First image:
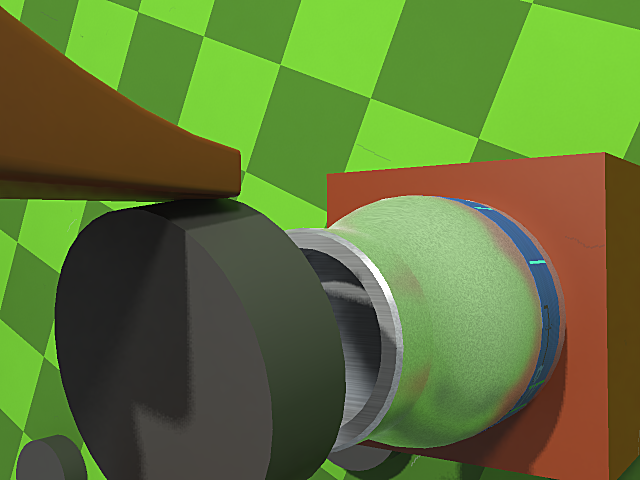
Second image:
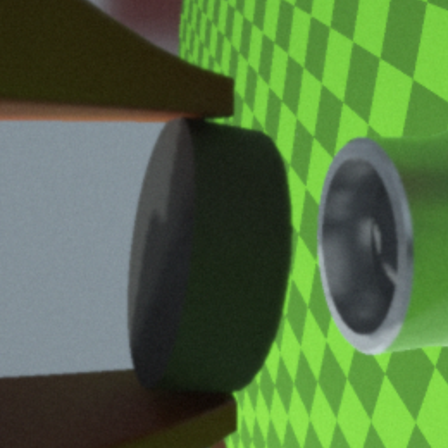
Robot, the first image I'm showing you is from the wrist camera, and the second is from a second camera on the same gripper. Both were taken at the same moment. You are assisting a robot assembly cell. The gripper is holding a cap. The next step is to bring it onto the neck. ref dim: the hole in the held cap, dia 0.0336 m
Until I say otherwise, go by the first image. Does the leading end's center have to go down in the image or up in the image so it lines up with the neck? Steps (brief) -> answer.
Leading end at (226, 346), neck at (300, 340)
Gap along the axis ≈ 18.0 mm
Pushed straight on, it lands at (309, 331)
Its miss has a component of 7.3 px up in the image
Scale that way ≈ 6.92 px/mm
Offset = 7.3 / 6.92 = 1.1 mm
Answer: down
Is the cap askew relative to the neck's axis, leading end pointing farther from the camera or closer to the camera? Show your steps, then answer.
Leading end at (226, 346)
10 mm back along its center line: (163, 369)
If it were straight, that would be at (167, 356)
The difference has a component of 7.0 px farther from the camera
At about 6.08 px/mm, that's 7.0 / 6.08 = 1.2 mm
Its back end leans asin(1.2 / 10) = 7° that way, so its leading end points closer to the camera
Answer: closer
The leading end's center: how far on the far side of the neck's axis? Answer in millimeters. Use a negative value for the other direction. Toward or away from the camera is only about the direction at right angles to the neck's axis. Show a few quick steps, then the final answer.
The first image: leading end at (226, 346), neck at (300, 340)
The second image: leading end at (236, 260), neck at (355, 246)
Let g be the gap along the axis, d the offset away from the first image's camera, and s the offset downward in the first image
s ≈ -1.1 mm
In the first image it looks 9.3 mm out along the axis: 0.6 g + 0.8 d + 0.01 s = 9.3
In the second image it looks 17.0 mm out along the axis: 0.91 g - 0.41 d + 0.02 s = 17.0
Solving: g = 17.9 mm, d = -1.8 mm
Answer: -1.8
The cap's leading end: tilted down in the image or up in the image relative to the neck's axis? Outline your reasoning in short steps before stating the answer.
Leading end at (226, 346)
10 mm back along its center line: (163, 369)
If it were straight, that would be at (167, 356)
The difference has a component of 12.5 px down in the image
At about 8.81 px/mm, that's 12.5 / 8.81 = 1.4 mm
Its back end leans asin(1.4 / 10) = 8° that way, so its leading end points up in the image
Answer: up
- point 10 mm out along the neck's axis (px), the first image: (257, 348)
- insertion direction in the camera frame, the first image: [0.58, 0.00, 0.82]
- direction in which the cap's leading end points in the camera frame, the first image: [0.64, -0.16, 0.75]
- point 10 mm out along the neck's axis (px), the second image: (292, 249)
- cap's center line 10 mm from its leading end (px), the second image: (169, 252)
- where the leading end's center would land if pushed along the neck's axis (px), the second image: (351, 254)
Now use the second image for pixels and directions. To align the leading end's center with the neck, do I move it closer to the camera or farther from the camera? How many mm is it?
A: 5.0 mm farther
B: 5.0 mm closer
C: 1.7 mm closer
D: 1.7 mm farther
C
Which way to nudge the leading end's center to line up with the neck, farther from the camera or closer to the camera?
closer
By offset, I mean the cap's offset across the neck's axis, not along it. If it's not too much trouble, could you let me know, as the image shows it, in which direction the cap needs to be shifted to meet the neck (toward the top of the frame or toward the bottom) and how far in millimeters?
Toward the top of the frame, 1.1 mm
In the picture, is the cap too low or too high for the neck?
It's too low in the picture.
